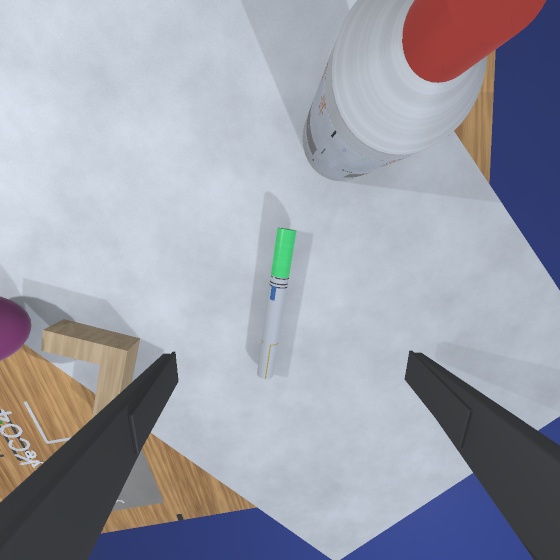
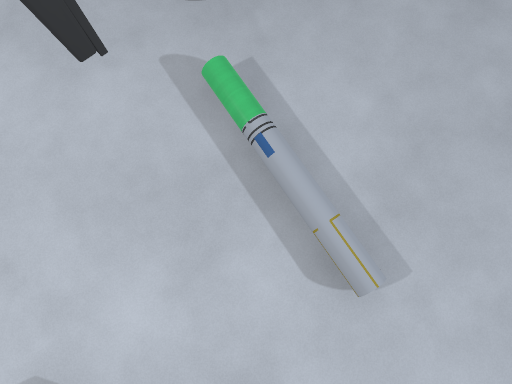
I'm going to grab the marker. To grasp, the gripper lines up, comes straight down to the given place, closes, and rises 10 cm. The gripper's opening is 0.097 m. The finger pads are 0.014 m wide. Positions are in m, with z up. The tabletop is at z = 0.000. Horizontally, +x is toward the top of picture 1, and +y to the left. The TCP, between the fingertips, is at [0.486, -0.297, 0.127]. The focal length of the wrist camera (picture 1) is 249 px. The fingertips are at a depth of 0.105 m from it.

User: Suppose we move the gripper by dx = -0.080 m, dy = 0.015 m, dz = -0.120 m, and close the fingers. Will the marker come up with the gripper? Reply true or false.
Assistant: true
